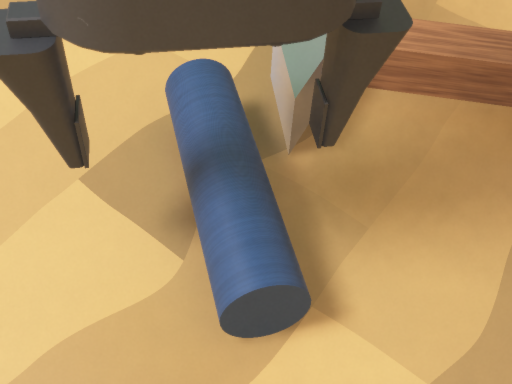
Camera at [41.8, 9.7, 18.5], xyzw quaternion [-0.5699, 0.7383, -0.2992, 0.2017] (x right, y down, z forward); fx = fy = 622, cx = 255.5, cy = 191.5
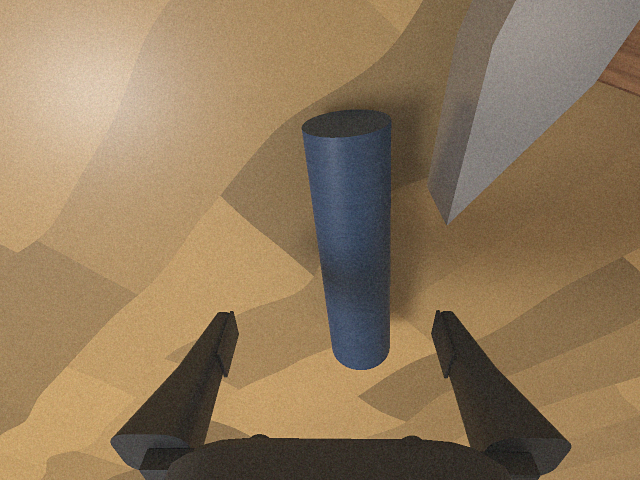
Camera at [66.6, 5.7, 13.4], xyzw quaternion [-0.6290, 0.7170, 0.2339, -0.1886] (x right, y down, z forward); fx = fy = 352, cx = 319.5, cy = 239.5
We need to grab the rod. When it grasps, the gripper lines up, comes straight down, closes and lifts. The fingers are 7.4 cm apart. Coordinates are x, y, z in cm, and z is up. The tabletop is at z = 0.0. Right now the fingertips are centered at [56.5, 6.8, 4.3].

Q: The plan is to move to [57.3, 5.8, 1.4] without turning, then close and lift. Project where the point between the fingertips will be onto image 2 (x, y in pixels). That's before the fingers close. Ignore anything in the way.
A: [354, 256]

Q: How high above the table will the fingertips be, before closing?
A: 1.4 cm

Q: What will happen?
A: It's held firmly, and lifts cleanly.

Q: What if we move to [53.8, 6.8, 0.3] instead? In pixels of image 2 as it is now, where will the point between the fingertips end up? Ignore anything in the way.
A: [339, 298]
